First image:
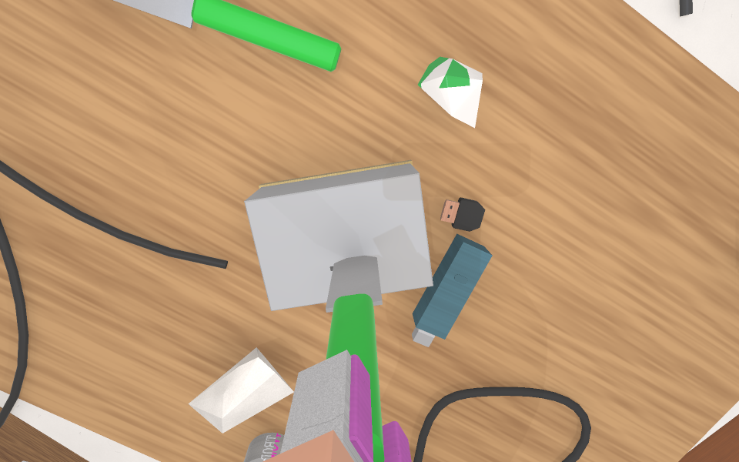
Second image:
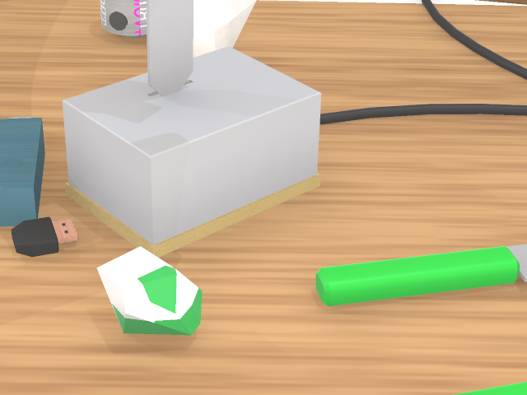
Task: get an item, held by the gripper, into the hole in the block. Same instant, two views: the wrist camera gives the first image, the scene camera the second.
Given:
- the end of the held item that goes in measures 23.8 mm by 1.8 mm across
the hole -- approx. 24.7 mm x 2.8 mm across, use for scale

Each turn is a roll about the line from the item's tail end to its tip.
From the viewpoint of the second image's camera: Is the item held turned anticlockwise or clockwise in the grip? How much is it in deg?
19 degrees clockwise
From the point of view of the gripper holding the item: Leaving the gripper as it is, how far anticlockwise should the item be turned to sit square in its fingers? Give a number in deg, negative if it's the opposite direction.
19
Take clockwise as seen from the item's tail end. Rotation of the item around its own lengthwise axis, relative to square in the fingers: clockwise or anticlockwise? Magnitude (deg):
19 degrees clockwise
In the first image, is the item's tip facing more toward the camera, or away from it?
Away
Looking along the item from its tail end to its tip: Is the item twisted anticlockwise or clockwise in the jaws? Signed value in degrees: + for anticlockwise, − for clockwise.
-19
